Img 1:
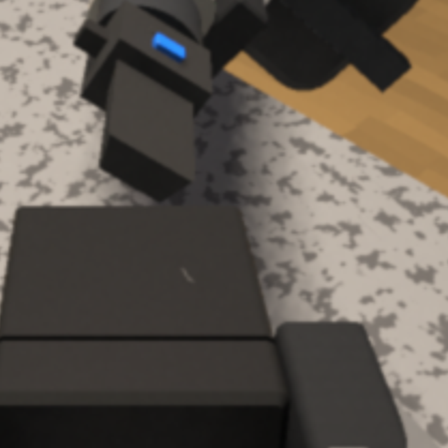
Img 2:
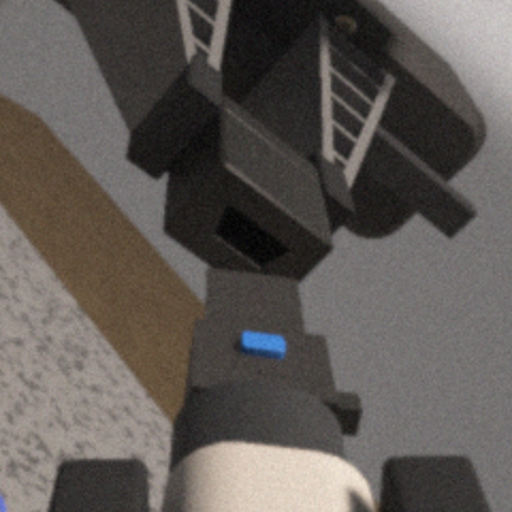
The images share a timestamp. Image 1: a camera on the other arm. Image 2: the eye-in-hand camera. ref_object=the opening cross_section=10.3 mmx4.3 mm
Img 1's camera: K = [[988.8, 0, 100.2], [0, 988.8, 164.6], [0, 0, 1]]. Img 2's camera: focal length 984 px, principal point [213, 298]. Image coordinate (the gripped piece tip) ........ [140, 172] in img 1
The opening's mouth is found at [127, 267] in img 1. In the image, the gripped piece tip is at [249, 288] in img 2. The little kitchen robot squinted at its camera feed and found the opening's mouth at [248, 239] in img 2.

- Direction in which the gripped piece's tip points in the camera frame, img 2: [0.01, -0.44, 0.90]
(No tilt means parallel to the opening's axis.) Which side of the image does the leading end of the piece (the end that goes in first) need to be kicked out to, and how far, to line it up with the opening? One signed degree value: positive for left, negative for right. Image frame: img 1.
-4°
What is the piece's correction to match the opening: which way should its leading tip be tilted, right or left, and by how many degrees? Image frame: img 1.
Right, 4 degrees
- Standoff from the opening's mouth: 15 mm
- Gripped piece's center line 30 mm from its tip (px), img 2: [257, 446]
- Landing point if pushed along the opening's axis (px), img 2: [245, 225]
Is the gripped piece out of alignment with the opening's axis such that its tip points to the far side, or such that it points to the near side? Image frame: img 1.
Far side
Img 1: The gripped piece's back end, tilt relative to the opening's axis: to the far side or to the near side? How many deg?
Near side, 3°
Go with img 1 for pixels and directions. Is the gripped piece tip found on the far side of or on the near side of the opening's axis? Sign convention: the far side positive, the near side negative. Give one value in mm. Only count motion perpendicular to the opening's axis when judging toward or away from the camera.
-1
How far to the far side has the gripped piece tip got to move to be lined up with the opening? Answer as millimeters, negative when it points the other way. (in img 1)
1
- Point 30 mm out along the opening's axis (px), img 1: [120, 121]
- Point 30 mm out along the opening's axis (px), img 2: [258, 384]
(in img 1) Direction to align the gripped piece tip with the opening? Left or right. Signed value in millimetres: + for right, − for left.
-2
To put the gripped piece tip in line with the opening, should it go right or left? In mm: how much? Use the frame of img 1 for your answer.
Left, 2 mm
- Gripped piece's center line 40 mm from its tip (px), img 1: [150, 17]
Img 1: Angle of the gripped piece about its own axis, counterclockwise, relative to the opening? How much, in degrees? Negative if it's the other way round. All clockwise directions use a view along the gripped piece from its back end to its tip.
32
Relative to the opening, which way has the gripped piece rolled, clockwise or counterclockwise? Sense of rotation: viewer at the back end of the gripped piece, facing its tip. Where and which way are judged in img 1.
Counterclockwise
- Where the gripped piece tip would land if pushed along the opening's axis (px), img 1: [147, 254]
